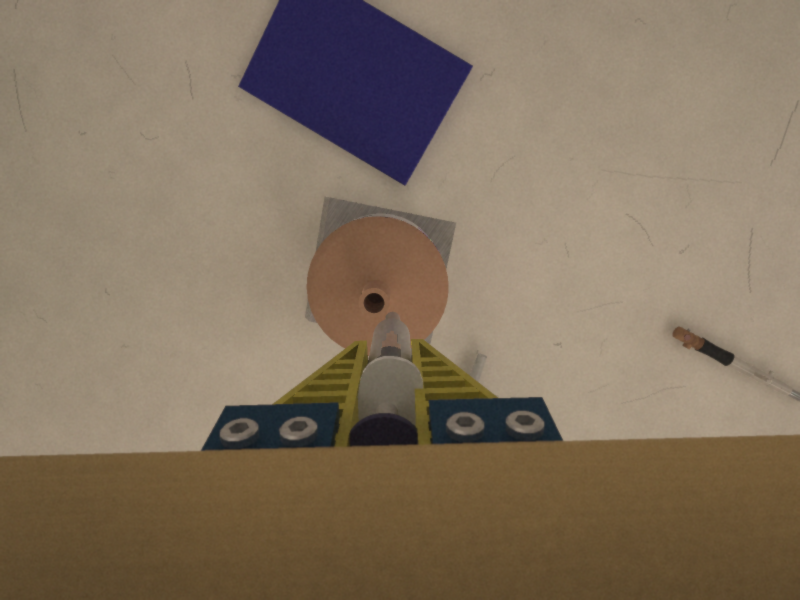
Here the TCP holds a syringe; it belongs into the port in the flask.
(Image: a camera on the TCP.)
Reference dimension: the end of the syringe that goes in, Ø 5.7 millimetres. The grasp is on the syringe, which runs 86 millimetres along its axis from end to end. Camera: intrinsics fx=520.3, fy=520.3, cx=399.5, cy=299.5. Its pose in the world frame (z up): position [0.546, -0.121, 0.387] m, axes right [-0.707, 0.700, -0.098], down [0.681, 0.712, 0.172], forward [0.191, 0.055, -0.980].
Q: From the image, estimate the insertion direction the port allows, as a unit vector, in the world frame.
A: [0.06, -0.08, -0.99]
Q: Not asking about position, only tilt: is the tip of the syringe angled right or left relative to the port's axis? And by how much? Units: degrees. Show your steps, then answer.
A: Tip at [392, 318]
50 mm back along its center line: [389, 372]
If it were straight, that would be at [389, 372]
The difference has a component of 0.0 px left
At about 4.71 px/mm, that's 0.0 / 4.71 = 0.0 mm
Its tail end leans asin(0.0 / 50) = 0° that way
So: 0°
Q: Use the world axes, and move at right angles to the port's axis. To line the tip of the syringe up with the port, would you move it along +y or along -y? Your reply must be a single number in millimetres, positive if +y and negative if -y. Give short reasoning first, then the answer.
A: Move right ≈ -6.8 mm, along [-0.71, 0.70, -0.10]
Move toward the bottom of the picture ≈ -0.3 mm, along [0.70, 0.71, -0.02]
y: -6.8 × 0.7 + -0.3 × 0.71 = -5.0 mm
So: -5.0
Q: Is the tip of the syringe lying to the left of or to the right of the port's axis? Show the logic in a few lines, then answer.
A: Tip at [392, 318], port at [374, 303]
Gap along the axis ≈ 22.9 mm
Pushed straight in, it lands at [393, 304]
Its miss has a component of 19.5 px right
Scale that way ≈ 2.86 px/mm
Offset = 19.5 / 2.86 = 6.8 mm
So: Right
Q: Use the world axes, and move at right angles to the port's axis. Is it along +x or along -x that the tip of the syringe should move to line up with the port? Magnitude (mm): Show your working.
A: Move right ≈ -6.8 mm, along [-0.71, 0.70, -0.10]
Move toward the bottom of the picture ≈ -0.3 mm, along [0.70, 0.71, -0.02]
x: -6.8 × -0.71 + -0.3 × 0.7 = 4.6 mm
So: +x, 4.6 mm
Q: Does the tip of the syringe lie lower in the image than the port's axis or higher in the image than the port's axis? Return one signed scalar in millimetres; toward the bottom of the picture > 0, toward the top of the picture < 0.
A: 0.3
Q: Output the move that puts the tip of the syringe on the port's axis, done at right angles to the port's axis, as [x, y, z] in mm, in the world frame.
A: [4.6, -5.0, 0.7]
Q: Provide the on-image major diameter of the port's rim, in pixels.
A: 21 px
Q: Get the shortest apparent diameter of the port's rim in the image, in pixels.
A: 20 px
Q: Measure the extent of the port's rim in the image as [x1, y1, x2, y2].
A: [363, 292, 384, 313]
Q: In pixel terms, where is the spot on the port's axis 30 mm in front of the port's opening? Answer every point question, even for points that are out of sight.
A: [368, 323]
